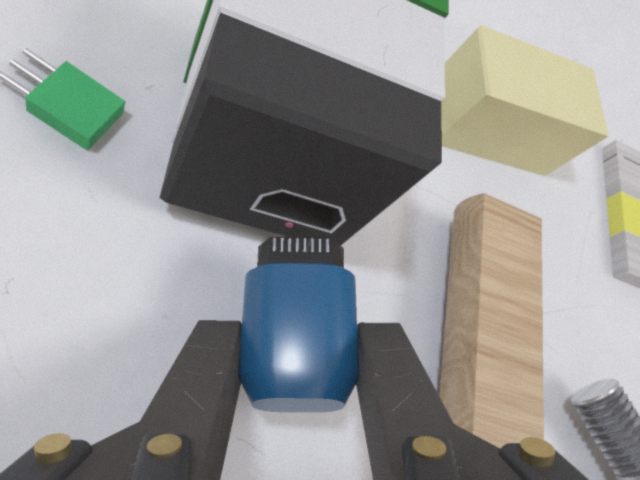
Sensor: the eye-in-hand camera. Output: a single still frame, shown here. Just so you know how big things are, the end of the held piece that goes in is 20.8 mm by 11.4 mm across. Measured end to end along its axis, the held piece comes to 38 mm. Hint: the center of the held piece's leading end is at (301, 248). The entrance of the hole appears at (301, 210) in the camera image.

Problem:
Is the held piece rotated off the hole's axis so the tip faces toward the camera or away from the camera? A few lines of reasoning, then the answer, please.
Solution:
Tip at (301, 248)
30 mm back along its center line: (298, 368)
If it were straight, that would be at (286, 370)
The difference has a component of 2.0 px toward the camera
At about 1.03 px/mm, that's 2.0 / 1.03 = 1.9 mm
Its tail end leans asin(1.9 / 30) = 4° that way, so its tip points away from the camera
Final answer: Away
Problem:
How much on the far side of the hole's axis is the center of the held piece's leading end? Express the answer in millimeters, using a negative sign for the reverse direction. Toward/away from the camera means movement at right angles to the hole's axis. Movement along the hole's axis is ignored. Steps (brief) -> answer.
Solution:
Tip at (301, 248), hole at (301, 210)
Gap along the axis ≈ 10.2 mm
Pushed straight in, it lands at (305, 212)
Its miss has a component of 1.1 px away from the camera
Scale that way ≈ 1.91 px/mm
Offset = 1.1 / 1.91 = 0.6 mm
Final answer: 0.6
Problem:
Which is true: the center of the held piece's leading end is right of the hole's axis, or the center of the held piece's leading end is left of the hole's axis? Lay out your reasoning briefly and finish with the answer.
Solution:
Tip at (301, 248), hole at (301, 210)
Gap along the axis ≈ 10.2 mm
Pushed straight in, it lands at (305, 212)
Its miss has a component of 3.8 px right
Scale that way ≈ 3.96 px/mm
Offset = 3.8 / 3.96 = 1.0 mm
Final answer: Right
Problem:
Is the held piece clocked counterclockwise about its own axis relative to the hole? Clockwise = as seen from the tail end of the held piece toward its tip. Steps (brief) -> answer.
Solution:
Across its tip, its midline runs from (258, 247) to (343, 249)
Matched to the hole, that would run from (260, 239) to (339, 256)
So it's rolled about 22° counterclockwise
Final answer: Yes
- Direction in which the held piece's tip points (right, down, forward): [0.00, -0.87, 0.49]
